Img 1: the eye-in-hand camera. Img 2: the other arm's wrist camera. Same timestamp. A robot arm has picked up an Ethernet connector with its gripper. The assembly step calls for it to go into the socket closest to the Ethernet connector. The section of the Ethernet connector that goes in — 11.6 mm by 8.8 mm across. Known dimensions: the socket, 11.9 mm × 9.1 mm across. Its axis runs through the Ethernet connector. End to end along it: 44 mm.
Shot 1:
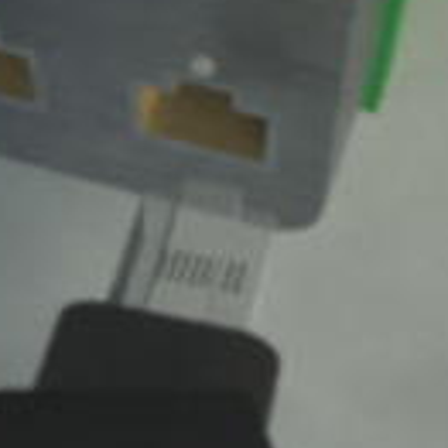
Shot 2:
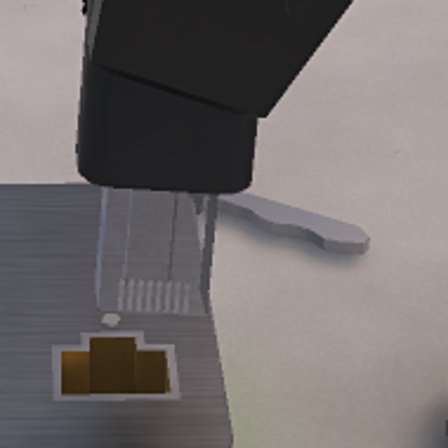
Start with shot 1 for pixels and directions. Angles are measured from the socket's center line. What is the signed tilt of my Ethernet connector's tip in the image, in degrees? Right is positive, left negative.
-2.4°

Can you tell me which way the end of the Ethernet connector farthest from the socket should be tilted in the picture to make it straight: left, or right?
Left

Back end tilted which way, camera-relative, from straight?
Toward the camera.

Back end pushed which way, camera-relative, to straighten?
Away from the camera.

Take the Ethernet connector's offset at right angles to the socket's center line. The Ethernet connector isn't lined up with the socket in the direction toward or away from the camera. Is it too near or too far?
Too near

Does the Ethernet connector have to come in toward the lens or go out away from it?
out

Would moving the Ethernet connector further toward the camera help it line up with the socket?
No

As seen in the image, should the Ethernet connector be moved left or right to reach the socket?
Left
